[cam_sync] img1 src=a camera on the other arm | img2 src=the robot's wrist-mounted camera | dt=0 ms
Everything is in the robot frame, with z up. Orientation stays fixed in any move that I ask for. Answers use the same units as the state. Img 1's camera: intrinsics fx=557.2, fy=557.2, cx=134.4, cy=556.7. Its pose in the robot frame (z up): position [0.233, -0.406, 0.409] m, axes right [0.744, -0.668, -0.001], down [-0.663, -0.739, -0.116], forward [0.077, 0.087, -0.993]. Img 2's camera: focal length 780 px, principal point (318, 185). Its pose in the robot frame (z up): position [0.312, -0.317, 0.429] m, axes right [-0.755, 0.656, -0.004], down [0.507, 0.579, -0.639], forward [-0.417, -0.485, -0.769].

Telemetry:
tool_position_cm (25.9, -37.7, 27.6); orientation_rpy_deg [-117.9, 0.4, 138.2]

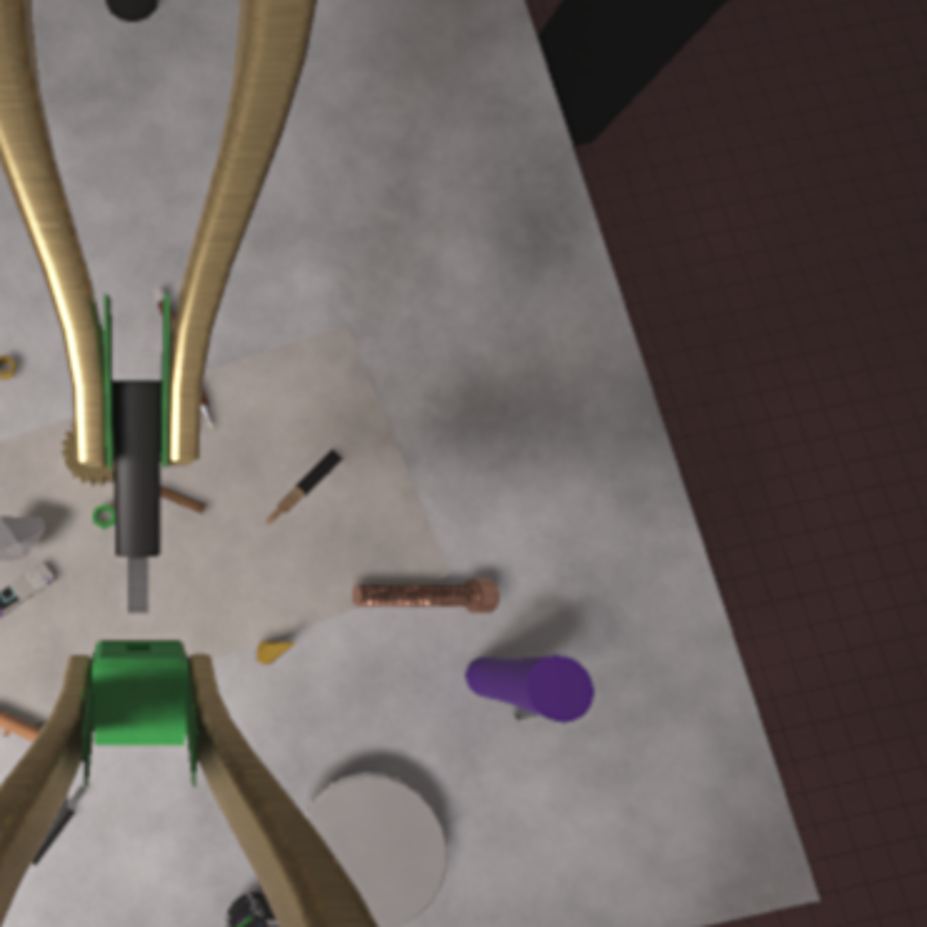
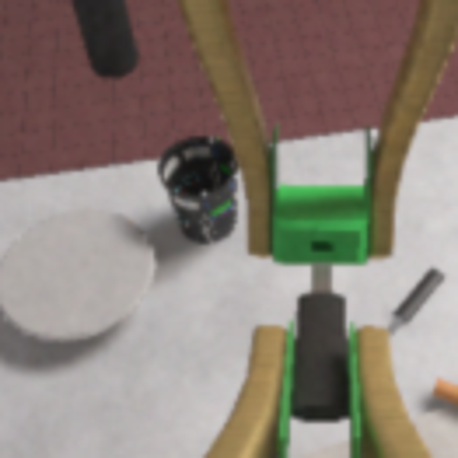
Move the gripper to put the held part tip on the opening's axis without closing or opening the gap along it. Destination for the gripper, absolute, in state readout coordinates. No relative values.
(25.9, -37.7, 27.6)

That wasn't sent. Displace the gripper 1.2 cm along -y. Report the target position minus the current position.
(0.0, -1.2, 0.0)
